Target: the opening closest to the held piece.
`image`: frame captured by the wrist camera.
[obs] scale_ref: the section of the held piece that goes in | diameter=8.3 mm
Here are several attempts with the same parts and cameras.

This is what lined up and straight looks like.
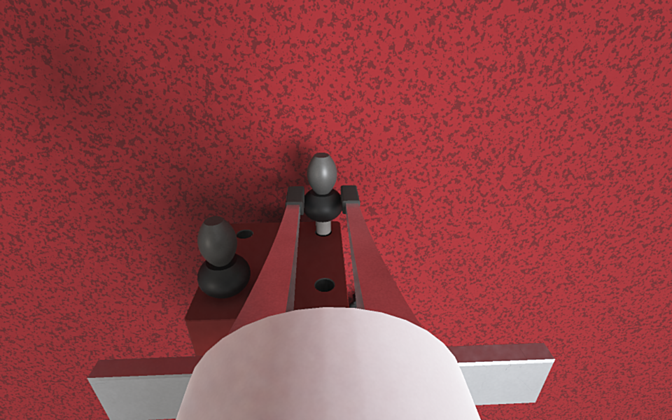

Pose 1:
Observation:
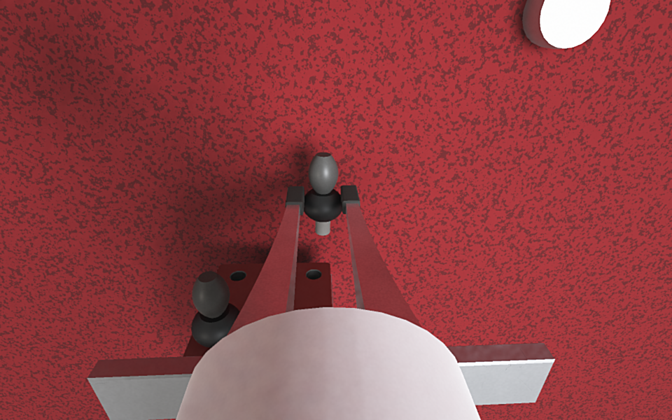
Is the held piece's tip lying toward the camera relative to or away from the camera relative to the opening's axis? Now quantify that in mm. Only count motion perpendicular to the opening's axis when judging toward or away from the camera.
4 mm away
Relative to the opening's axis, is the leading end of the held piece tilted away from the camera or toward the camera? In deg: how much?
1° toward

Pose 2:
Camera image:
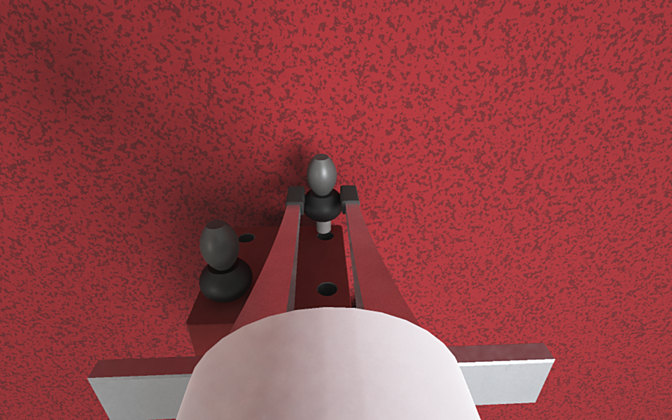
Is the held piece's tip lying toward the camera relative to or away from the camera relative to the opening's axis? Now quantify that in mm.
4 mm away
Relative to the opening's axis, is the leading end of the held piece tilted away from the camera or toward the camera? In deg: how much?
6° away
